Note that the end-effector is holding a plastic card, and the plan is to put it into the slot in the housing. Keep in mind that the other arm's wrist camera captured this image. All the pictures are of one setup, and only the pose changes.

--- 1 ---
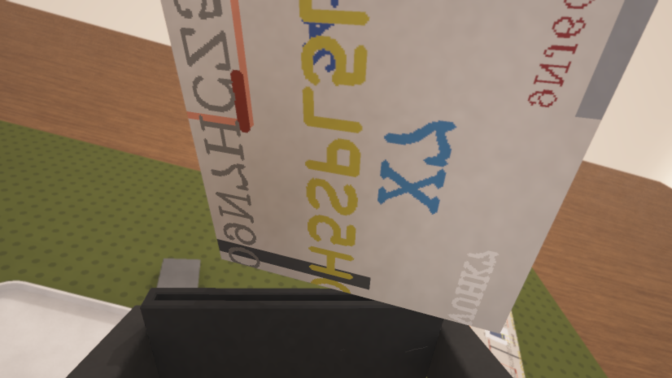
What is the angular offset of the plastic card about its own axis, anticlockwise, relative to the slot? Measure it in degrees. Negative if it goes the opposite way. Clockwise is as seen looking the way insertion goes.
-22
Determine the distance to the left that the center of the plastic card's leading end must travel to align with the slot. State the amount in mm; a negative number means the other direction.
9
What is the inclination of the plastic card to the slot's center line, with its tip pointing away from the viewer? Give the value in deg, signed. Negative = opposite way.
6
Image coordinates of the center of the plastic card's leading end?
(346, 291)
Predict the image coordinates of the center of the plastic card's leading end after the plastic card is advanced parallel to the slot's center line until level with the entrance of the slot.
(345, 304)
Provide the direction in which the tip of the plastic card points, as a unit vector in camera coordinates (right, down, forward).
[-0.01, 0.82, 0.58]

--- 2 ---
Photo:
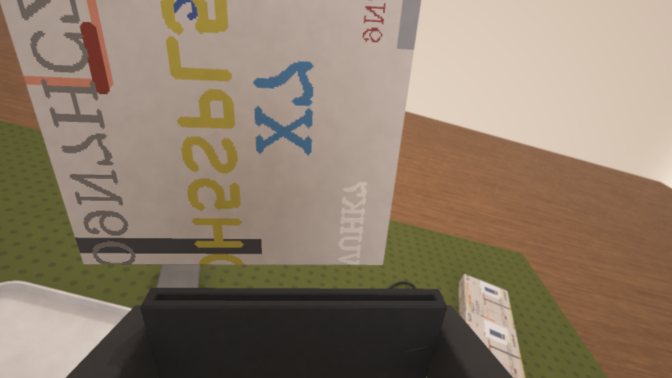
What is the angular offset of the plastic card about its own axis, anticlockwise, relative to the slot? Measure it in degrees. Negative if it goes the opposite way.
0
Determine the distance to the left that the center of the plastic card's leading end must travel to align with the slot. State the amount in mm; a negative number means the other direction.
-11
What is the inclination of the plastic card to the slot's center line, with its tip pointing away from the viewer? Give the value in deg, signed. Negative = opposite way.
-3
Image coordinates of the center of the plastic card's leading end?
(238, 263)
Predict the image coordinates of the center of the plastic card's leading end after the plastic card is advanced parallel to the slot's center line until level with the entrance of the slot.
(241, 293)
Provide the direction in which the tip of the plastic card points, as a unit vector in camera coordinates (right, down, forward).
[-0.05, 0.89, 0.45]

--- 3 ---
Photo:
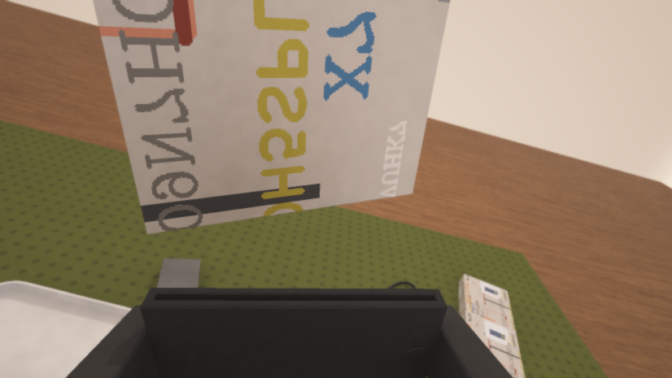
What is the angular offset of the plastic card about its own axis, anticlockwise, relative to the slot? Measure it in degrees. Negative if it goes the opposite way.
19
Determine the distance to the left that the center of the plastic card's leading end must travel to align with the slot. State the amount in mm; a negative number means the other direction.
-1
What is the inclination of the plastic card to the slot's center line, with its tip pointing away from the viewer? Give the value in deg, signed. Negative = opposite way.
0
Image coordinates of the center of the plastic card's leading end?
(297, 210)
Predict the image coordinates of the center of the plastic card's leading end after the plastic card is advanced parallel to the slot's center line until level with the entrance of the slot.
(296, 266)
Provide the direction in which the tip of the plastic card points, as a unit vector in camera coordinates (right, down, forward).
[-0.06, 0.87, 0.49]

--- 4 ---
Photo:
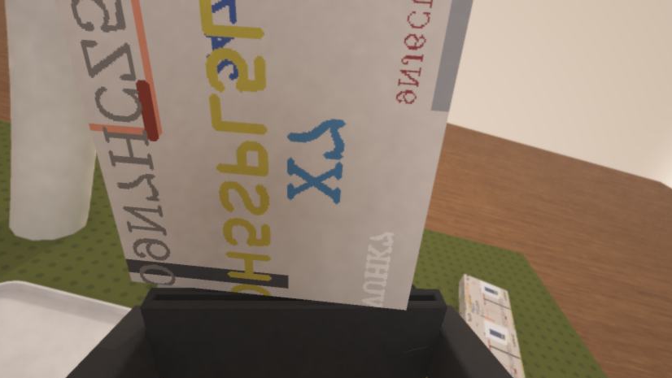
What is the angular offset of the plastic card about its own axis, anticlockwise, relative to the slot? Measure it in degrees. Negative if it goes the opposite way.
-8
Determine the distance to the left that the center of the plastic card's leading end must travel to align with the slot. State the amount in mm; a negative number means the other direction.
-6
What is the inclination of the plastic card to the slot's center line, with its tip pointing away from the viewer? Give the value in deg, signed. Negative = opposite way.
-1
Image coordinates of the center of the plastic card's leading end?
(266, 294)
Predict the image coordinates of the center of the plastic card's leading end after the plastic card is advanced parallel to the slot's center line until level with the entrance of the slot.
(266, 295)
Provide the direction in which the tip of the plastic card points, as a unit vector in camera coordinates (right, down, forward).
[-0.06, 0.88, 0.48]

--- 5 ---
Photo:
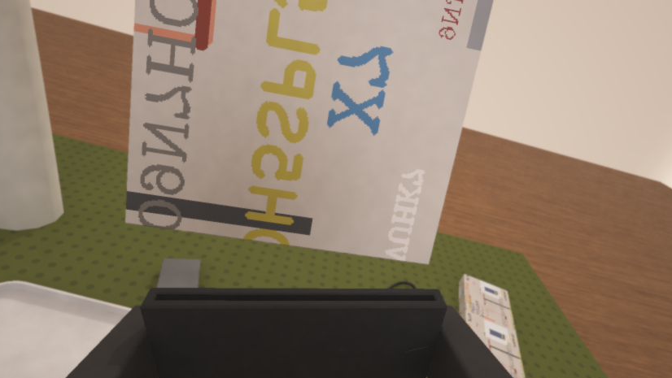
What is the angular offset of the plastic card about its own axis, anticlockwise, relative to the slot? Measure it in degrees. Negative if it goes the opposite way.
-1
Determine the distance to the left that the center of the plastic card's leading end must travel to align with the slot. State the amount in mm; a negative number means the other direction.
-3
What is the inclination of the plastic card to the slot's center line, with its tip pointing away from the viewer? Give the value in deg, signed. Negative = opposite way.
-16
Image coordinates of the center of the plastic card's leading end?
(283, 244)
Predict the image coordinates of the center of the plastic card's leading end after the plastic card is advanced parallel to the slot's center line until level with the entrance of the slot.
(284, 295)
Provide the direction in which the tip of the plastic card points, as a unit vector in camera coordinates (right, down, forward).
[-0.17, 0.96, 0.21]

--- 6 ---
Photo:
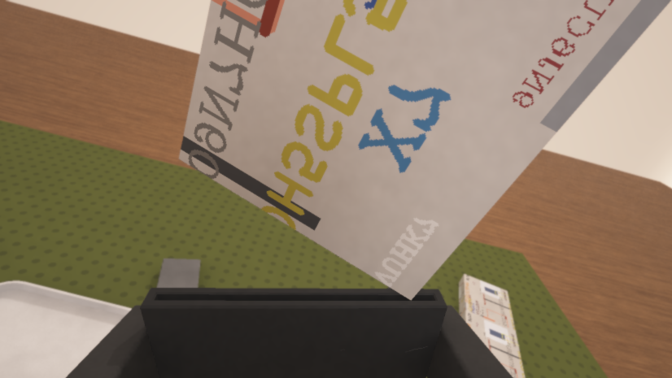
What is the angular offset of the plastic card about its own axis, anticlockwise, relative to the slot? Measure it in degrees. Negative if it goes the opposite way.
-23
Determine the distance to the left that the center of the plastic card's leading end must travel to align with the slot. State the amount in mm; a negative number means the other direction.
-2
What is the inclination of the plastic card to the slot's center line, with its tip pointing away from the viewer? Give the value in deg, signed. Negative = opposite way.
8
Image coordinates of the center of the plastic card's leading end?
(292, 227)
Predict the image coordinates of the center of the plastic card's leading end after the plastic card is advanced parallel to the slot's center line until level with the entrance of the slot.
(291, 272)
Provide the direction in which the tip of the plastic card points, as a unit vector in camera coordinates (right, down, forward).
[-0.40, 0.74, 0.54]

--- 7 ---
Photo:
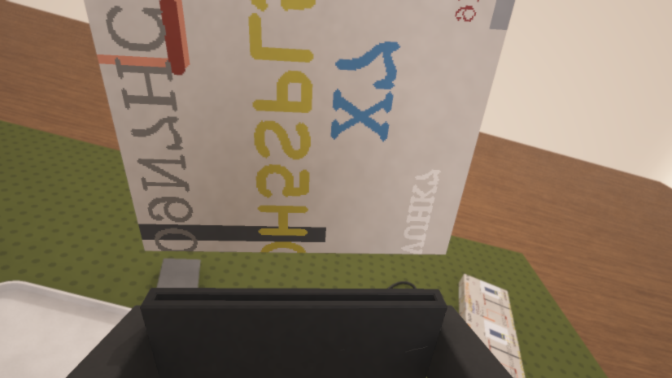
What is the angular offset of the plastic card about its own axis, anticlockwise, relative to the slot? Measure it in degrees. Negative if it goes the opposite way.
0
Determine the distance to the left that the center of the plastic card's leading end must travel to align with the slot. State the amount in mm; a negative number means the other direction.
0
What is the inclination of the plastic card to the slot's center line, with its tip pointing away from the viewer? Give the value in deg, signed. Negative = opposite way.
0
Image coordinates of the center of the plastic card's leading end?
(300, 251)
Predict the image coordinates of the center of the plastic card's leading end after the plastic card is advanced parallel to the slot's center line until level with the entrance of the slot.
(299, 296)
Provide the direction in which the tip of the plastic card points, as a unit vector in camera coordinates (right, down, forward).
[-0.06, 0.87, 0.49]

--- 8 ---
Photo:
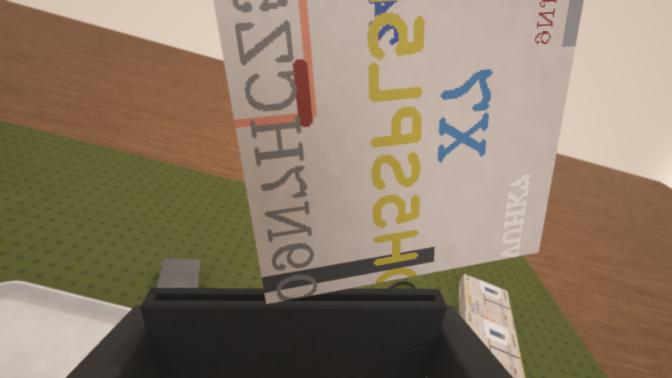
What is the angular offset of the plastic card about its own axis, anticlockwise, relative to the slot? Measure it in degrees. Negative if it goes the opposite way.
9
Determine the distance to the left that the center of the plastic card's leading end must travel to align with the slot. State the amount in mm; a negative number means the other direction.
21
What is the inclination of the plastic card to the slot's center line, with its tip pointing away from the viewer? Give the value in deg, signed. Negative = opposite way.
-6
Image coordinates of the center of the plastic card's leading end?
(410, 275)
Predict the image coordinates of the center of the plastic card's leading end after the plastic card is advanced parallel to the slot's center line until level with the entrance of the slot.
(404, 302)
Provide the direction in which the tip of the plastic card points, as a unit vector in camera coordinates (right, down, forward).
[0.07, 0.92, 0.38]
